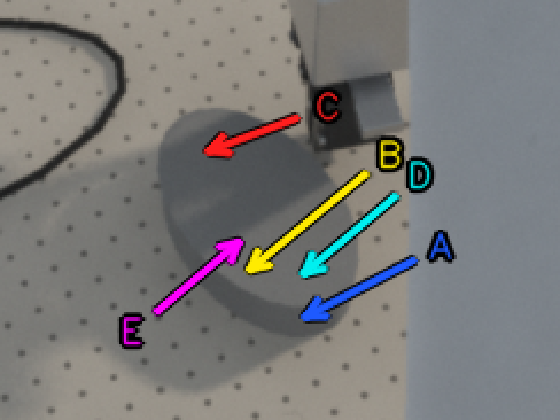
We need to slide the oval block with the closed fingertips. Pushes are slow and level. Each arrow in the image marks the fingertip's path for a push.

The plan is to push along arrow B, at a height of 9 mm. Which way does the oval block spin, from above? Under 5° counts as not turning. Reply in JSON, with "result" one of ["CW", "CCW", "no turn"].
{"result": "CW"}

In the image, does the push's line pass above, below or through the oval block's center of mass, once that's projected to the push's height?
Below it

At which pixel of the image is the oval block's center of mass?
(255, 220)

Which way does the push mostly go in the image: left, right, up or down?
left

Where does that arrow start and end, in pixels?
From (365, 174) to (249, 269)
